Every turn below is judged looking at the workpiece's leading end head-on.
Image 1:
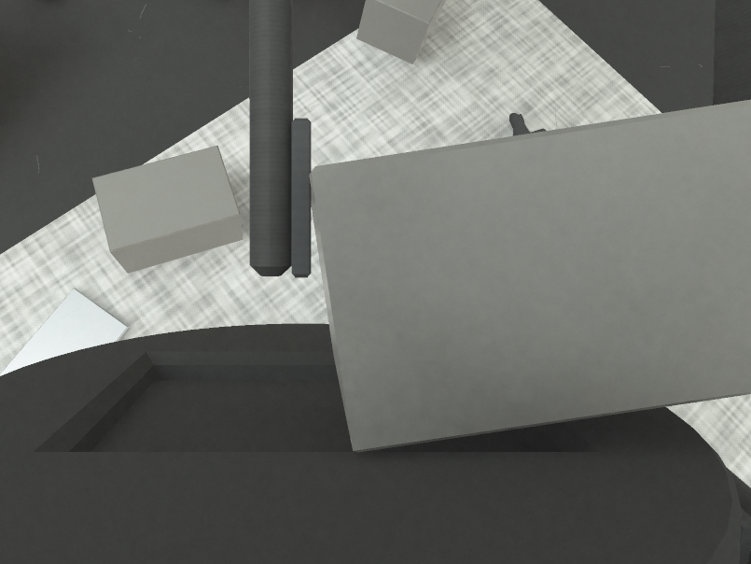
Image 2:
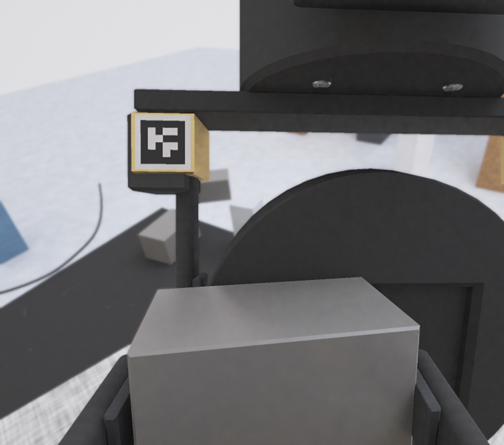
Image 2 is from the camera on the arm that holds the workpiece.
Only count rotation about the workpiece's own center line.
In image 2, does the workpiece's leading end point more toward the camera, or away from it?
Away
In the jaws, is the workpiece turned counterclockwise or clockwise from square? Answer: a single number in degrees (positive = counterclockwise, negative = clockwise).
0
